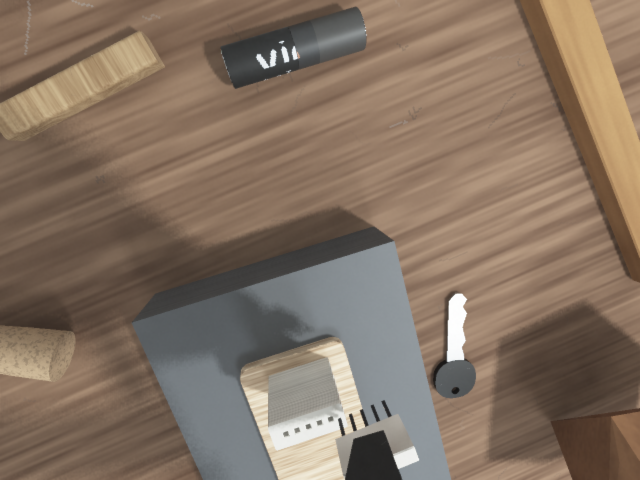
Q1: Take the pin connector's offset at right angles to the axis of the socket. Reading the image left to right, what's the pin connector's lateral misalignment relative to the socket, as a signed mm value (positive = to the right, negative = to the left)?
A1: +16.6 mm
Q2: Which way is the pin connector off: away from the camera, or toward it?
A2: toward
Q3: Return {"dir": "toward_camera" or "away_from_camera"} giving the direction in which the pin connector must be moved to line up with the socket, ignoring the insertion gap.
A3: {"dir": "away_from_camera"}
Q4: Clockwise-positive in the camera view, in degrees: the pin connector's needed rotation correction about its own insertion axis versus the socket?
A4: 4°
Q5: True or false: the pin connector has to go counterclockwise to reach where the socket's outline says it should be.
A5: False.
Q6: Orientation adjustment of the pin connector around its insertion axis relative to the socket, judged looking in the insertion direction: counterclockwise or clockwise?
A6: clockwise
